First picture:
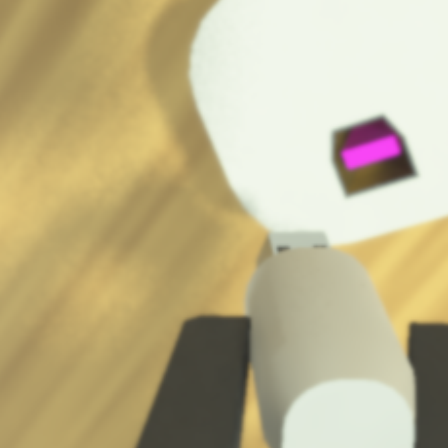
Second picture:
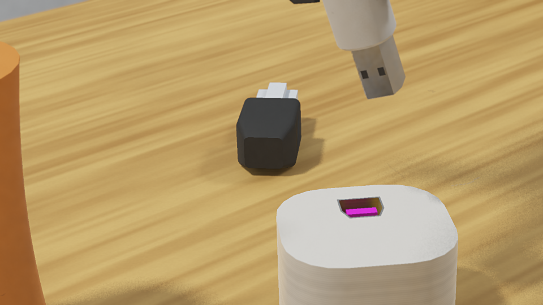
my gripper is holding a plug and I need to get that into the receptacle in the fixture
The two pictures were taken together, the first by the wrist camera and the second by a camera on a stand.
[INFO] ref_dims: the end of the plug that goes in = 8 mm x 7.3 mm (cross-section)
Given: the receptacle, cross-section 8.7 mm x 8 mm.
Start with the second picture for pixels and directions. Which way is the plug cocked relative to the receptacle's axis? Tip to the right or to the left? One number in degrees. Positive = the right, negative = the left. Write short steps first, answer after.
Tip at [384, 89]
10 mm back along its center line: [370, 45]
If it were straight, that would be at [384, 43]
The difference has a component of 14.4 px to the left
At about 5.05 px/mm, that's 14.4 / 5.05 = 2.9 mm
Its rear end leans asin(2.9 / 10) = 17° that way, so its tip points to the right
Final answer: 17
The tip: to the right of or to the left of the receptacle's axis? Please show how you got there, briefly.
Tip at [384, 89], receptacle at [361, 207]
Gap along the axis ≈ 26.5 mm
Pushed straight in, it lands at [382, 204]
Its miss has a component of 21.1 px to the right
Scale that way ≈ 4.72 px/mm
Offset = 21.1 / 4.72 = 4.5 mm
Final answer: right
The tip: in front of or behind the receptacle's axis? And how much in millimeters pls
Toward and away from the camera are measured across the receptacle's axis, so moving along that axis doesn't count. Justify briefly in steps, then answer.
The second picture: tip at [384, 89], receptacle at [361, 207]
The first picture: tip at [295, 265], receptacle at [369, 155]
Let g be the gap along the axis, d the offset away from the second picture's camera, and s the offset to the right in the second picture
s ≈ 4.5 mm
In the second picture it looks 24.0 mm out along the axis: 0.88 g + 0.48 d - 0.01 s = 24.0
In the first picture it looks 12.8 mm out along the axis: 0.36 g + 0.82 d + 0.44 s = 12.8
Solving: g = 26.5 mm, d = 1.6 mm
Final answer: behind, 1.6 mm
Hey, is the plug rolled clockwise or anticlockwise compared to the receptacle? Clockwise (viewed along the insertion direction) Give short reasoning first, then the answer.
Across its tip, its midline runs from [365, 92] to [403, 86]
Matched to the receptacle, that would run from [365, 96] to [402, 83]
So it's rolled about 22° clockwise
Final answer: clockwise
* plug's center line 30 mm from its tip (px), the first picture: [333, 393]
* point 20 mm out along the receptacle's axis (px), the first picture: [345, 221]
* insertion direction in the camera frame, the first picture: [0.23, -0.42, 0.88]
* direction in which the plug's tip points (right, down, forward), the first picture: [-0.04, -0.34, 0.94]
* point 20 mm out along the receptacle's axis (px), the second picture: [361, 121]
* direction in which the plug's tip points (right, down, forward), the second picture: [0.32, 0.85, 0.43]
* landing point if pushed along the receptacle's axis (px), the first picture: [334, 171]
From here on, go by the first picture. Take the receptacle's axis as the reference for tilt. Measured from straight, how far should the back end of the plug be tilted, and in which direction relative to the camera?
11°, away from the camera
